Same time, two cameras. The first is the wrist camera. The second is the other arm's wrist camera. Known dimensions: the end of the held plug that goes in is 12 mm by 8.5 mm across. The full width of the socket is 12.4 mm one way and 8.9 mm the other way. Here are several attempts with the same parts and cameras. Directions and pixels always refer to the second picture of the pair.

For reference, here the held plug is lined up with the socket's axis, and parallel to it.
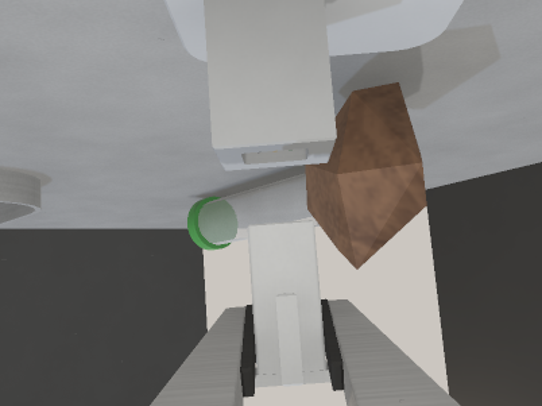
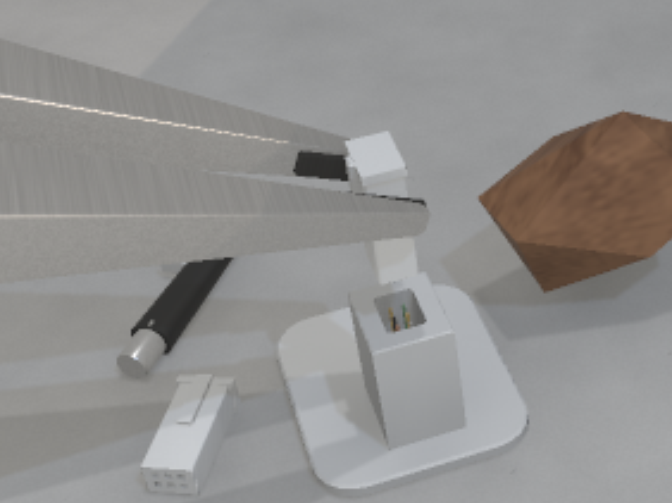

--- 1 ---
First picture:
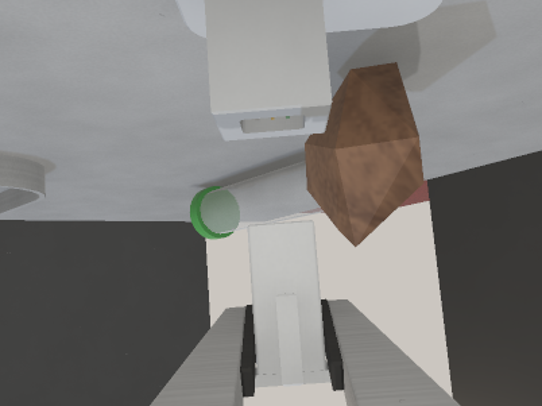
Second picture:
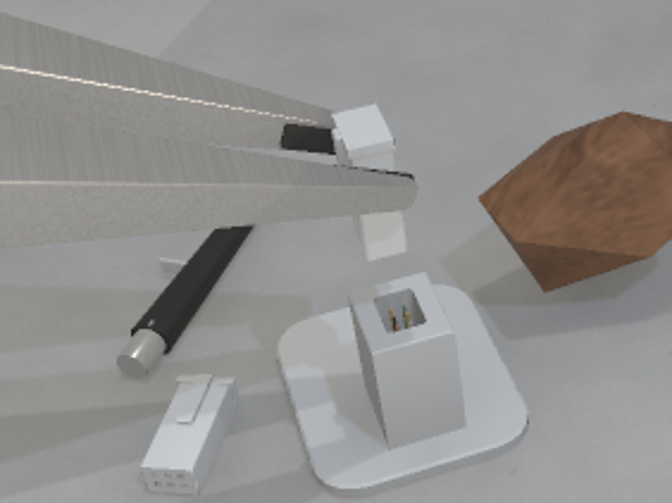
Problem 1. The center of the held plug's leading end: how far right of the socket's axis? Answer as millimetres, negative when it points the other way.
-1.6
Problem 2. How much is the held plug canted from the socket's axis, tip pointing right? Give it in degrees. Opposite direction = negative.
0.0
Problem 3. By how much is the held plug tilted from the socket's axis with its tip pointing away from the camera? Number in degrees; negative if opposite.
0.0
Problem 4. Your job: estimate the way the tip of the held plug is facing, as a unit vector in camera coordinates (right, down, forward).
[0.05, 0.76, 0.65]
